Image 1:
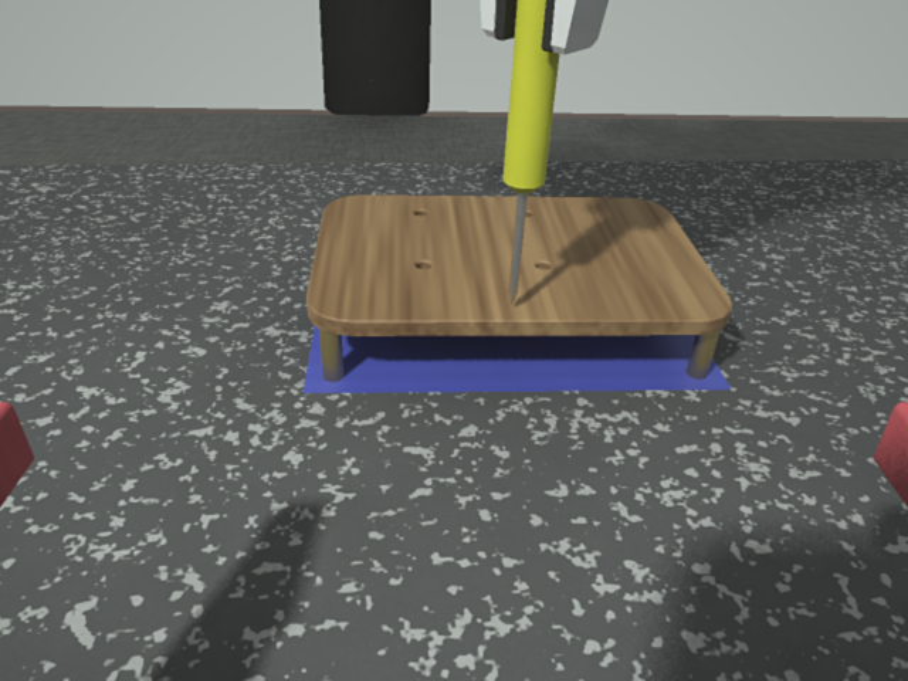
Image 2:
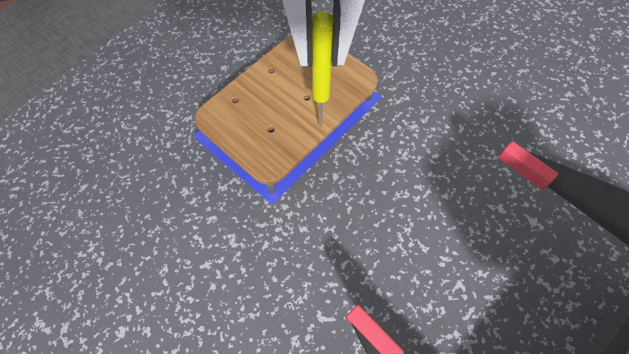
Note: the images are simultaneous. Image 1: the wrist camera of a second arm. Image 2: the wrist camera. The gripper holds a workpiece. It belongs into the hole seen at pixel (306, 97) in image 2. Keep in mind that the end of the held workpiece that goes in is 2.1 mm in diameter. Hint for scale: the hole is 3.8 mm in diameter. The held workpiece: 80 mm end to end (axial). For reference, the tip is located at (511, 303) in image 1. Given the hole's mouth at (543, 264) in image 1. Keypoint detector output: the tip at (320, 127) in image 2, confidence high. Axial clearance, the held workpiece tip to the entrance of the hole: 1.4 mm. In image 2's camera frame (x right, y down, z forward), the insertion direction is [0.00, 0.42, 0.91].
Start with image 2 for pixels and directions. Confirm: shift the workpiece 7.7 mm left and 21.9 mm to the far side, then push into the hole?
Yes. It's already straight, so go ahead.
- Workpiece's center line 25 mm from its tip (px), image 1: (521, 200)
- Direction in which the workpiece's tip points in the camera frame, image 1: [-0.04, 0.82, 0.57]
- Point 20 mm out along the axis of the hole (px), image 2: (306, 75)
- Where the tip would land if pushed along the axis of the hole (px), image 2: (320, 128)
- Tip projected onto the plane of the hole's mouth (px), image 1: (511, 309)
